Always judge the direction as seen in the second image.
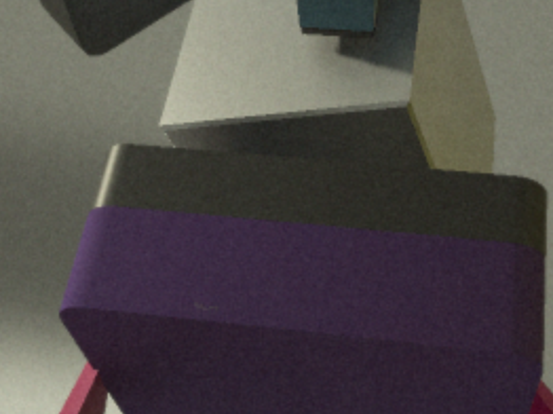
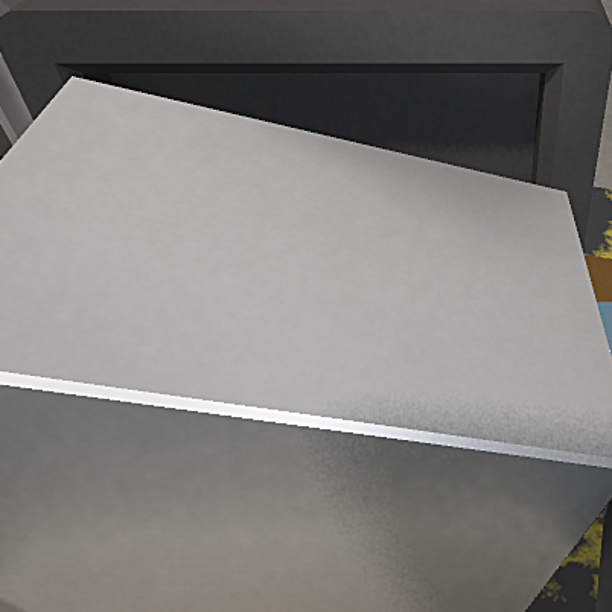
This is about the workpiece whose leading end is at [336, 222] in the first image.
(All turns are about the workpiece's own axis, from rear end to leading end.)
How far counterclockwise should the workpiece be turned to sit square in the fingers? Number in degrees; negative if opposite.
+15
